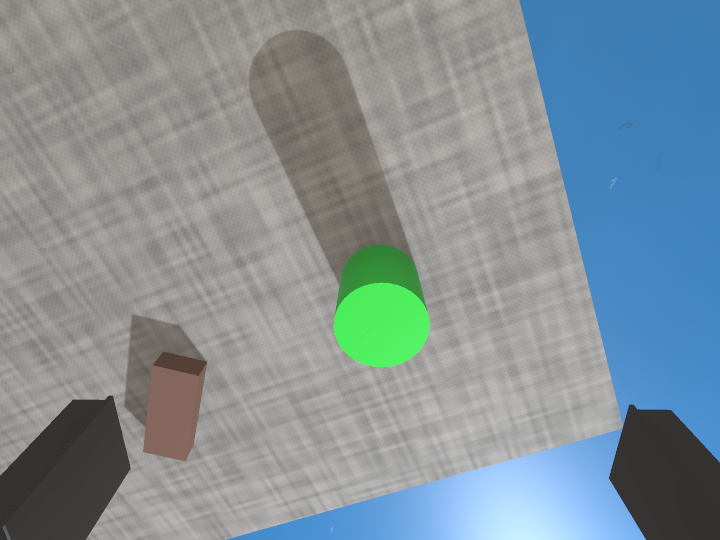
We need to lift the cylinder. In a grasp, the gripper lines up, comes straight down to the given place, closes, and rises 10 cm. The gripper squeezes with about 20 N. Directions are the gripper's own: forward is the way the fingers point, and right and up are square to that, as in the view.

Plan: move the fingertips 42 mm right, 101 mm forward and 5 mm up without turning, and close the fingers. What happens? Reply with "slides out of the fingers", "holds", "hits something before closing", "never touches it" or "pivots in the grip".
hits something before closing

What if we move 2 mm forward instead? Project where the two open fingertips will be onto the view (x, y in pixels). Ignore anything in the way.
[127, 425] and [613, 435]

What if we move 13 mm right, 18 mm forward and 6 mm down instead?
[218, 398] and [629, 406]

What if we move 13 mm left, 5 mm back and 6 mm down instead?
[49, 474] and [558, 485]

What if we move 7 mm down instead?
[129, 461] and [610, 470]
